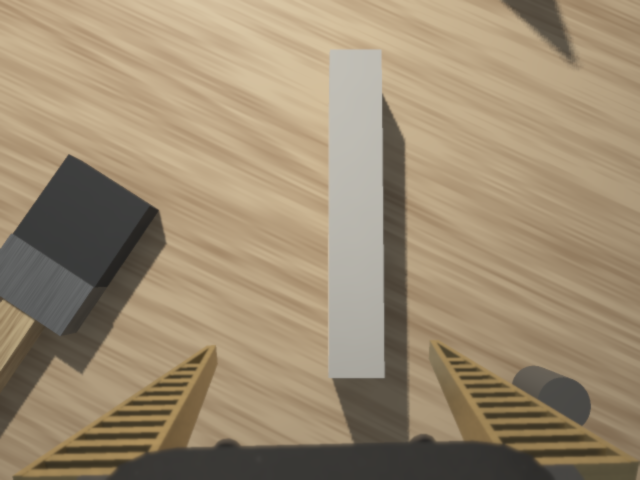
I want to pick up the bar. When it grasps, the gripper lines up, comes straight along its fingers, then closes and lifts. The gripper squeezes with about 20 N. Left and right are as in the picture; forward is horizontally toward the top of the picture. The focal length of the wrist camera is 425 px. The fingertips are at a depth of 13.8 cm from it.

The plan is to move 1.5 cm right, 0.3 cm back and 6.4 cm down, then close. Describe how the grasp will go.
It's held firmly, and lifts cleanly.

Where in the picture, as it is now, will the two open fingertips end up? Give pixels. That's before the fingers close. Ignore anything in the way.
(282, 336) and (427, 333)
